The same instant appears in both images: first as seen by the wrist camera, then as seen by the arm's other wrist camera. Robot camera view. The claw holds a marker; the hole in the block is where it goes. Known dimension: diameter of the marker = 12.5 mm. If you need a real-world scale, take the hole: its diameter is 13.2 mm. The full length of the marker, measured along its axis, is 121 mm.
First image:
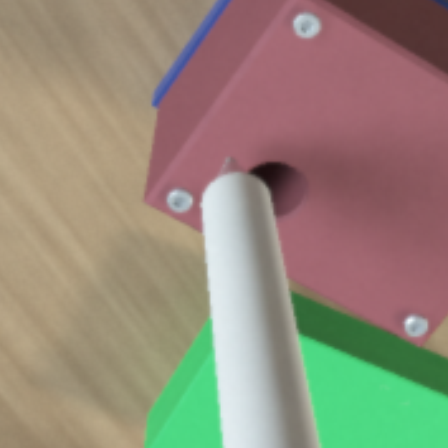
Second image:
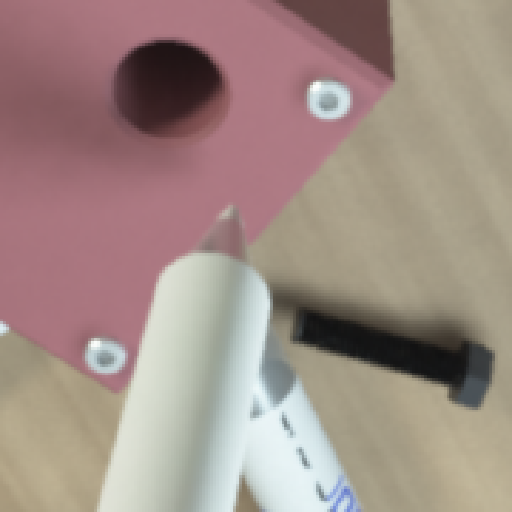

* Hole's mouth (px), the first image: (272, 192)
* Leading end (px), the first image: (230, 159)
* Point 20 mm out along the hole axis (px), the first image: (274, 248)
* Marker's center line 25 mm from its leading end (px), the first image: (239, 225)
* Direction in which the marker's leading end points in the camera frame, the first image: [-0.17, -0.32, 0.93]
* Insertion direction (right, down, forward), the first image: [-0.08, -0.37, 0.92]
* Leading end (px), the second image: (232, 209)
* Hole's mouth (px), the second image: (167, 93)
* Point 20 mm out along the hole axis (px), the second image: (155, 182)
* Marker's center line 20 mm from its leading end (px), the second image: (209, 314)
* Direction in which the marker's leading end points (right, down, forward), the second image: [0.17, -0.49, 0.86]
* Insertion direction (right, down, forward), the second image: [0.08, -0.45, 0.89]
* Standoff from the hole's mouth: 6.2 mm
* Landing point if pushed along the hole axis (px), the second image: (234, 181)
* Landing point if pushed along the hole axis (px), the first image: (230, 143)
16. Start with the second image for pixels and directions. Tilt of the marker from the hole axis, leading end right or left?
Right
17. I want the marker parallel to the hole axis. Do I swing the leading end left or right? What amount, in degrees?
4.8° left
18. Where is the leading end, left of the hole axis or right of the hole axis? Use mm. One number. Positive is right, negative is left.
8.9
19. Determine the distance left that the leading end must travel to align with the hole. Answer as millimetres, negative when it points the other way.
8.9
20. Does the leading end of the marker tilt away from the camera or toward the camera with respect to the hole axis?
Toward
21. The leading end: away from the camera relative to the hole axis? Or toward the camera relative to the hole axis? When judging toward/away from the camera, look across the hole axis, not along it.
Away
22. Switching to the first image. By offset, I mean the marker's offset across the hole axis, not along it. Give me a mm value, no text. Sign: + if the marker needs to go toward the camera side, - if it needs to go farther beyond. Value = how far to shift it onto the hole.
-11.3
